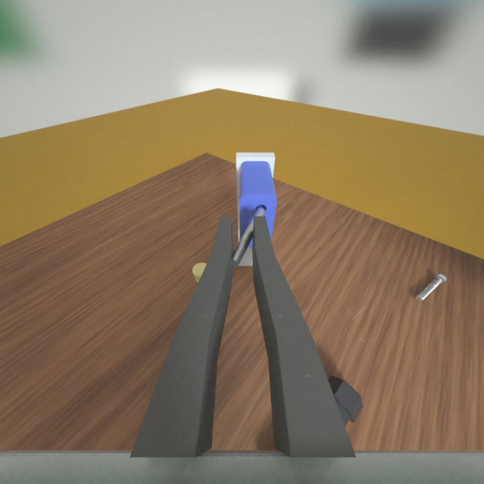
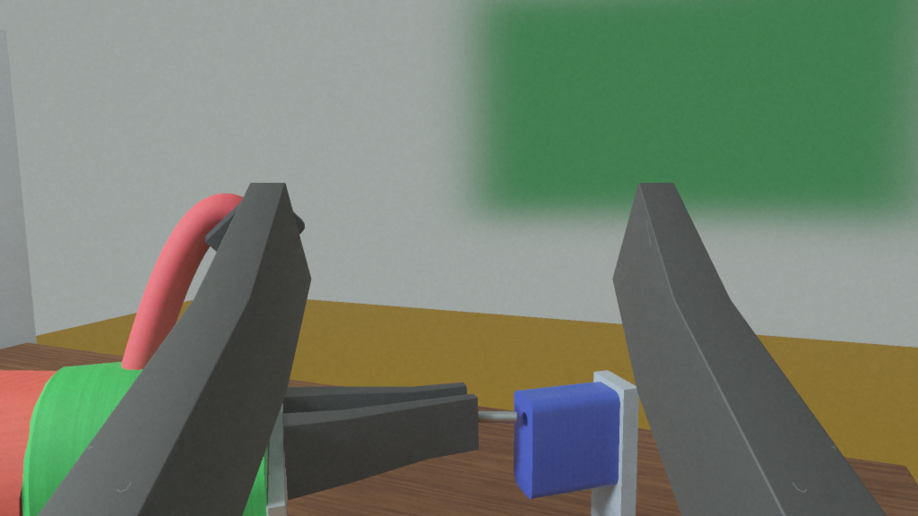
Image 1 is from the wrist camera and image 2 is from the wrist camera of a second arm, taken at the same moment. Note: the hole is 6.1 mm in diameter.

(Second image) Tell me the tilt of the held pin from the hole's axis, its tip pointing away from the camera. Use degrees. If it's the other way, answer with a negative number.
-20.2
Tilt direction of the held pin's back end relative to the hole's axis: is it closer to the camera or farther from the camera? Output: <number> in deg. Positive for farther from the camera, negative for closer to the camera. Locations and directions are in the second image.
20.2
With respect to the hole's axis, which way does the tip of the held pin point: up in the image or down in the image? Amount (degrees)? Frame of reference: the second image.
7.7 degrees down
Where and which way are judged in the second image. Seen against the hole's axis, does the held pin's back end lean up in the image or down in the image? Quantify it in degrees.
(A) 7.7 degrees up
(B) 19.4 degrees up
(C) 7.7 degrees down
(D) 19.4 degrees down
A
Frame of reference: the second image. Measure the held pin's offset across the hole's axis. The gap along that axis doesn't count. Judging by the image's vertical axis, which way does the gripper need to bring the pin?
Down
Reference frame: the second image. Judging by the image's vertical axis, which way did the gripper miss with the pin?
Up
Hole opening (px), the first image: [261, 209]
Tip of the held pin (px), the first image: [261, 211]
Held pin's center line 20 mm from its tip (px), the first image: [249, 233]
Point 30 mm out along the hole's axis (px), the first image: [264, 246]
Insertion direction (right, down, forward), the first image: [0.00, -0.73, 0.69]
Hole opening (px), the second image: [524, 419]
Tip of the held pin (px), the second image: [516, 417]
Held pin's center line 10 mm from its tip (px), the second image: [493, 417]
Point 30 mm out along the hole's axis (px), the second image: [458, 427]
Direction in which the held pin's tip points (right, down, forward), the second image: [1.00, -0.01, -0.09]
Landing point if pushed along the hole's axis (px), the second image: [524, 416]
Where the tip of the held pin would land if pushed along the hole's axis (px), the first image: [260, 207]
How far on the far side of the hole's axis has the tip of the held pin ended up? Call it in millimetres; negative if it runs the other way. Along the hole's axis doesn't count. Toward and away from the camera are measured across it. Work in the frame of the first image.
-1.4
